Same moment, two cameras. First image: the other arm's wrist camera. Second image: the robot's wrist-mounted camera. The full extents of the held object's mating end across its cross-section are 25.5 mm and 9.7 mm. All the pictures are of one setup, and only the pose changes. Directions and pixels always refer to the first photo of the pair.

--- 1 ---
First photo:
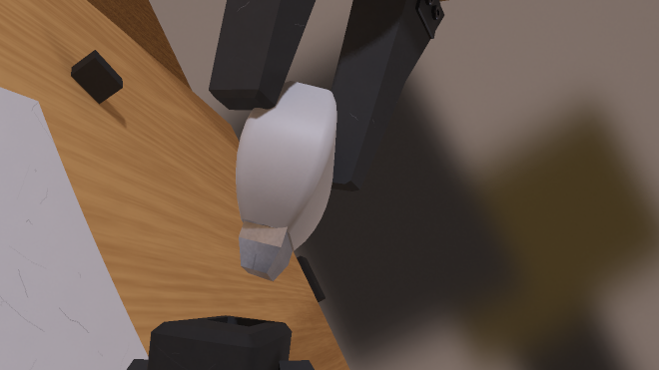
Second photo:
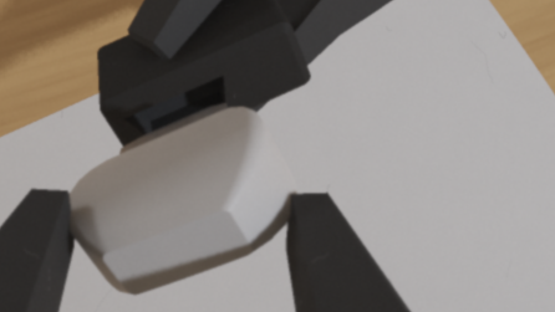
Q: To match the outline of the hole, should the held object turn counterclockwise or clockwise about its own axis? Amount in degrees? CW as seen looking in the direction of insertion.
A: clockwise, 3.0°

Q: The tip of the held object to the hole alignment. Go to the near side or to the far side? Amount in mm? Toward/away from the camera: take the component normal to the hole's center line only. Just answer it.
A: far side, 0.7 mm

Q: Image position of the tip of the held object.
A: [257, 273]

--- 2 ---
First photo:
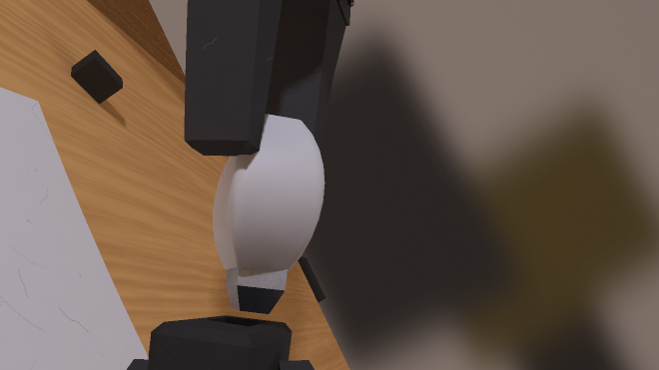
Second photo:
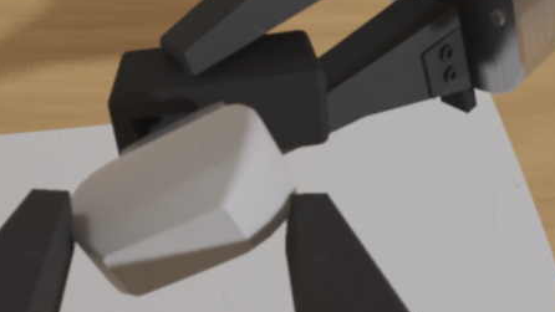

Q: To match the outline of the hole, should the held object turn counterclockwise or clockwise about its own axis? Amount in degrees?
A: clockwise, 21.5°

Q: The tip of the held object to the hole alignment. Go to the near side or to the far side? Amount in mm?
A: near side, 0.4 mm

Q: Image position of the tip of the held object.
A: [248, 310]

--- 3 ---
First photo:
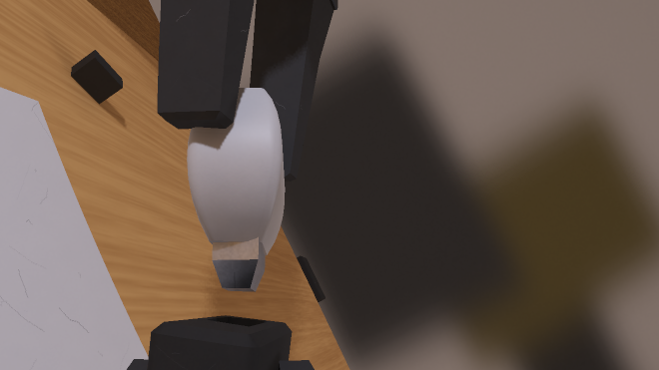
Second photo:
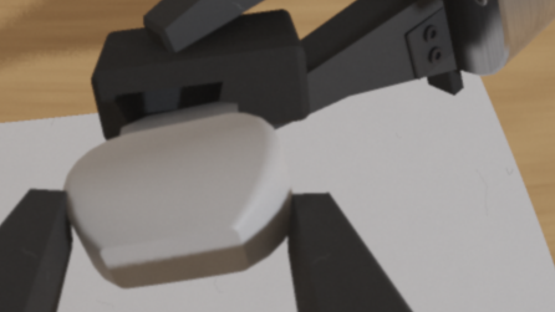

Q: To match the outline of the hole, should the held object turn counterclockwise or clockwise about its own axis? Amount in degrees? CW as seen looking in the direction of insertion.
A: clockwise, 6.8°

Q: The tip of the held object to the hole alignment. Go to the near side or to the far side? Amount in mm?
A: far side, 3.9 mm

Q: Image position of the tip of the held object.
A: [239, 289]
